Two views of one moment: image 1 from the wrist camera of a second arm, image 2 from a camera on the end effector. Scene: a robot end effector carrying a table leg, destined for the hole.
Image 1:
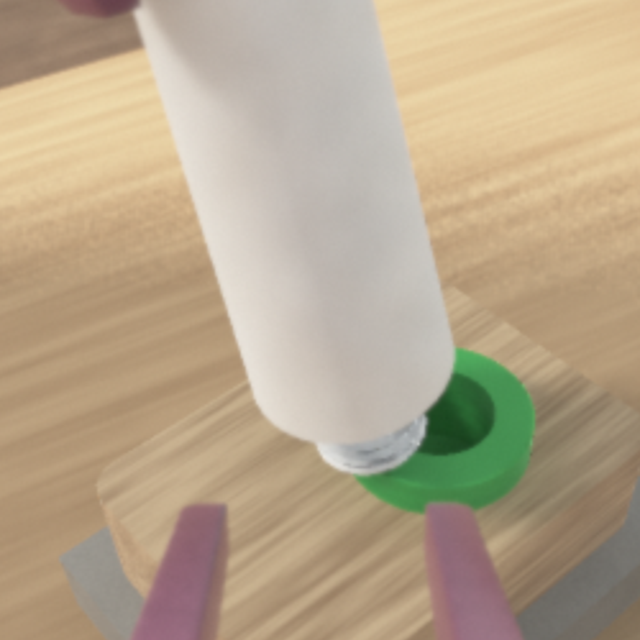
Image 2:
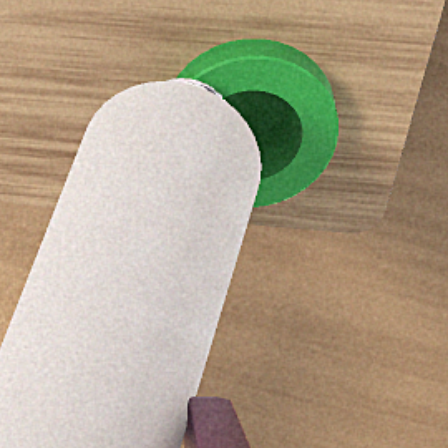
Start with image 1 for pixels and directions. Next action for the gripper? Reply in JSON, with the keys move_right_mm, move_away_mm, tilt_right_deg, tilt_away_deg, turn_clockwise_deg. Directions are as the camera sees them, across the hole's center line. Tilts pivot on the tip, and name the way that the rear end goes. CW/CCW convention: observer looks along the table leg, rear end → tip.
{"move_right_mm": 9.5, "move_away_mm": 5.6, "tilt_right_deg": 9, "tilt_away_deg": 4, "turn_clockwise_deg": 0}
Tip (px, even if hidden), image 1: [370, 430]
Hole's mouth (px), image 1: [437, 411]
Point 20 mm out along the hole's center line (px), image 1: [443, 307]
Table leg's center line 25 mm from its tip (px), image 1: [336, 305]
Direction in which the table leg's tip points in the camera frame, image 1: [0.20, 0.62, 0.76]
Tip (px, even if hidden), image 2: [184, 123]
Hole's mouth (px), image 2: [249, 137]
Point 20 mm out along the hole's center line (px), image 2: [256, 207]
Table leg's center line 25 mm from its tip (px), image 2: [157, 201]
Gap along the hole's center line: 1.9 mm
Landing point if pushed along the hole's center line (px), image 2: [184, 117]
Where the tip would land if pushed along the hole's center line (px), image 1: [370, 439]
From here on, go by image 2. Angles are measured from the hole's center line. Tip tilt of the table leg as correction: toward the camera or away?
As correction, the tip should be tilted 4.9° toward the camera.
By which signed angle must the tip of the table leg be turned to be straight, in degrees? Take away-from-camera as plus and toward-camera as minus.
-4.9°
